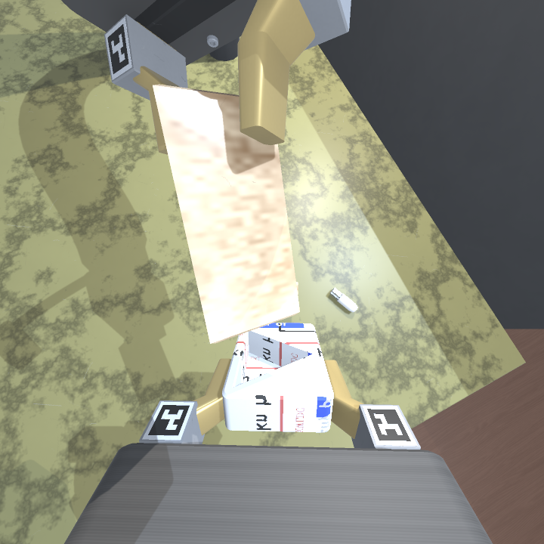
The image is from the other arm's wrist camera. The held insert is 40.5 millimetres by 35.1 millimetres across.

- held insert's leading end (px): (249, 320)
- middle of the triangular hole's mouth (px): (265, 352)
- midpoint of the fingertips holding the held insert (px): (217, 147)
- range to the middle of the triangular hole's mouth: 13.1 cm
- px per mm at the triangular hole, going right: 1.7
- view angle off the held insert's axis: 68°
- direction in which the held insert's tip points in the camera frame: [0.15, 0.97, 0.19]
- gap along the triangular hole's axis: 0.030 m
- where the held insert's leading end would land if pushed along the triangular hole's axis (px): (252, 372)
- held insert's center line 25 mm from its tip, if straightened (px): (247, 268)
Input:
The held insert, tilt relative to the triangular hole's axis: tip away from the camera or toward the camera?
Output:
toward
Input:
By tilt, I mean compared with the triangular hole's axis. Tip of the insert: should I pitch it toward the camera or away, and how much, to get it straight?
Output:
Away, 8°
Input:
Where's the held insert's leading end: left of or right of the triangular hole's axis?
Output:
left
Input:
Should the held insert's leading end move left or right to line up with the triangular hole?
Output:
right
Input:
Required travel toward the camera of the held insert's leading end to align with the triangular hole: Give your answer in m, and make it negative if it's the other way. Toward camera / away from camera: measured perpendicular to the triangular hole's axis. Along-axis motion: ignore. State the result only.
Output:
-0.014
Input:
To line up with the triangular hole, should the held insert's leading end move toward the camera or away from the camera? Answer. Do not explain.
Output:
away
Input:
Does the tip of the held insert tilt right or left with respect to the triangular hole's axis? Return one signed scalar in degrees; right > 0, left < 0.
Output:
8
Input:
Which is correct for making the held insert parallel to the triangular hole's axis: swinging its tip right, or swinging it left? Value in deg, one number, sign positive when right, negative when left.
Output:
-8
